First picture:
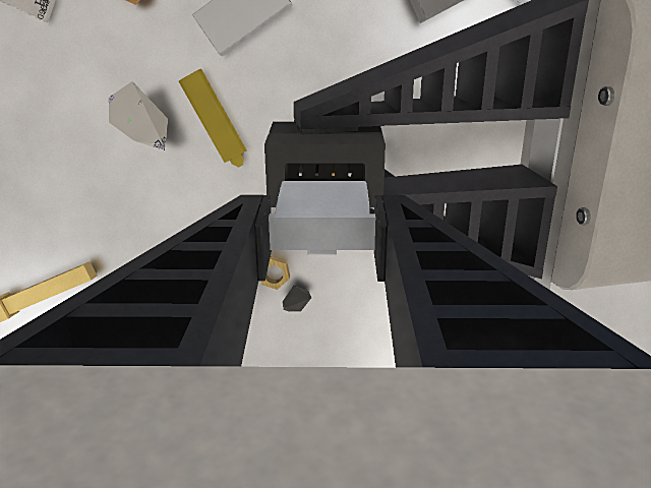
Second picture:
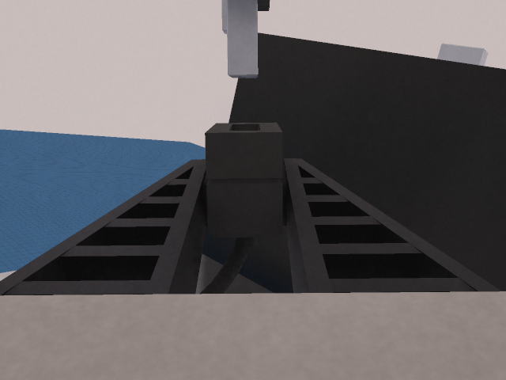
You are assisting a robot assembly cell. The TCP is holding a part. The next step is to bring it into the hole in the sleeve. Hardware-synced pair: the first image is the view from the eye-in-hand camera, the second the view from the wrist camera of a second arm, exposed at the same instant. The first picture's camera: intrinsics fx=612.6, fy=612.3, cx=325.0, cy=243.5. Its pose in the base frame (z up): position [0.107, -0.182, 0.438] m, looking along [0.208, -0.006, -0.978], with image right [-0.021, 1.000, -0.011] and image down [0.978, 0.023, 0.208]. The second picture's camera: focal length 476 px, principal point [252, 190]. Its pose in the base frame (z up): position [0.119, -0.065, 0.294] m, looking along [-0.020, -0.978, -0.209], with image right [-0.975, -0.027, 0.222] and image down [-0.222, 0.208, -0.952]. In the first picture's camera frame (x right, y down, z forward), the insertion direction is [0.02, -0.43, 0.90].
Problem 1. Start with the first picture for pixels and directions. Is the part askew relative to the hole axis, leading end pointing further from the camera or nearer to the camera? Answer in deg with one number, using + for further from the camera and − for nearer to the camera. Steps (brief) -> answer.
If it were straight, the part would be seen about 21° from end-on
It's seen about 21° from end-on
Its tail end leans 21 - 21 = 0°
Answer: 0

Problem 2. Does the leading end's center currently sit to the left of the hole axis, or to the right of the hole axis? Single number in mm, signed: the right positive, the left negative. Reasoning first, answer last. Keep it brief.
Leading end at [324, 194], hole at [324, 176]
Gap along the axis ≈ 12.0 mm
Pushed straight in, it lands at [324, 177]
Its miss has a component of 0.0 px to the right
Scale that way ≈ 3.96 px/mm
Offset = 0.0 / 3.96 = 0.0 mm
Answer: 0.0
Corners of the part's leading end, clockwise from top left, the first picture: [281, 180], [366, 180], [365, 207], [282, 207]
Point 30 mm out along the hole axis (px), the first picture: [322, 224]
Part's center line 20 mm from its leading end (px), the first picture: [322, 228]
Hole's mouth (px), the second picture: [245, 127]
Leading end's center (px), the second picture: [243, 77]
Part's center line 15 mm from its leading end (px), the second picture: [243, 11]
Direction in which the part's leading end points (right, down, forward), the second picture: [0.01, 0.98, 0.21]
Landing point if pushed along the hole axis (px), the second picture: [244, 127]
